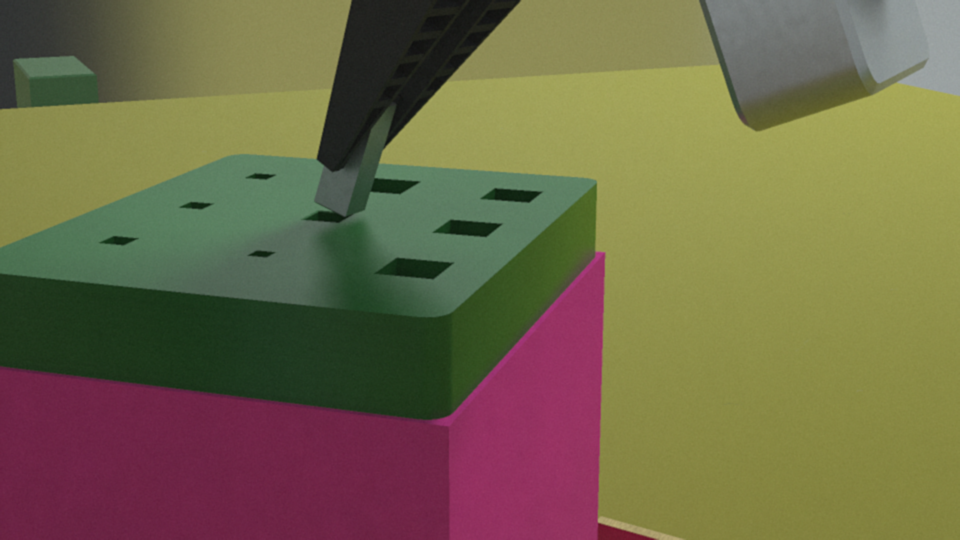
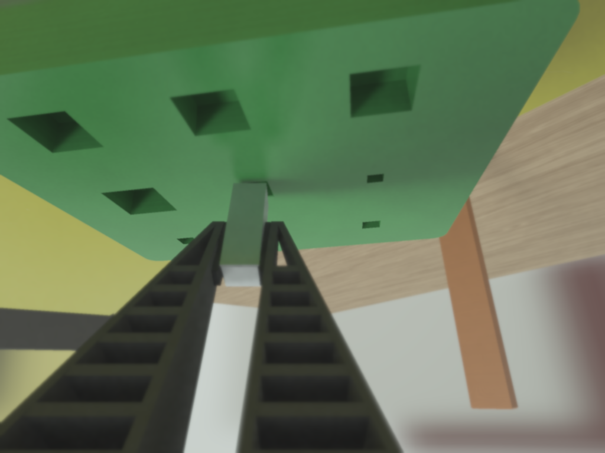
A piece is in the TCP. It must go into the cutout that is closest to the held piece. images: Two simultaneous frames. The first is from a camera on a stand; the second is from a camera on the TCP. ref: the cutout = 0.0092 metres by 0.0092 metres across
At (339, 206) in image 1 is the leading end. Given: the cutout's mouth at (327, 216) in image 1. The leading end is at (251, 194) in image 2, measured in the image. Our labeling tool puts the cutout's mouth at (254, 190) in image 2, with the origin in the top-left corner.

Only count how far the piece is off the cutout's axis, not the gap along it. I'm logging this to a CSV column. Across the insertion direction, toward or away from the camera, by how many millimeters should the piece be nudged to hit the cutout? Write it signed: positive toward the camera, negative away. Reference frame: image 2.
-2.8
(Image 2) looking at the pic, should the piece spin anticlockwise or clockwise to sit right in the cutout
anticlockwise
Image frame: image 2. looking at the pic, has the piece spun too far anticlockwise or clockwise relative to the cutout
clockwise
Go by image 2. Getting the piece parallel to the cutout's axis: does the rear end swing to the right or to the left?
Right
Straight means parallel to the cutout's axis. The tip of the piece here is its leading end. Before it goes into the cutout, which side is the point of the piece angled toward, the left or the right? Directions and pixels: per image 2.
It's angled toward the right.
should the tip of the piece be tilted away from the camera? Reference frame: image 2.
no
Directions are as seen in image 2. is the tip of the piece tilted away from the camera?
yes
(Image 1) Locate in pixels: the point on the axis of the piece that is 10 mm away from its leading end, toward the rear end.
(350, 168)
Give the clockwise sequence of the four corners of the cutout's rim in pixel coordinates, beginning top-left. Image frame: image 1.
(301, 219), (318, 210), (353, 213), (338, 222)
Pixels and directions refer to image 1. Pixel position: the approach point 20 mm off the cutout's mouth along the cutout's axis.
(325, 132)
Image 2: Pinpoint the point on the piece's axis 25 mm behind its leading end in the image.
(242, 268)
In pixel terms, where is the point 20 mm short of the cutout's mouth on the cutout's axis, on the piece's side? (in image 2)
(253, 256)
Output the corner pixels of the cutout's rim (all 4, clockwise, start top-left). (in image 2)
(234, 184), (266, 181), (273, 196), (243, 199)
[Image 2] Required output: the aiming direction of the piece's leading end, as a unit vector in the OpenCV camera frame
[0.00, -0.76, 0.65]
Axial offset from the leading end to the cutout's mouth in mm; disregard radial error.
2.5 mm
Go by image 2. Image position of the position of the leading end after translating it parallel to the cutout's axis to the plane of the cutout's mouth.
(251, 186)
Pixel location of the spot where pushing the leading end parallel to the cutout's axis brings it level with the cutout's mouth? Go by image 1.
(339, 217)
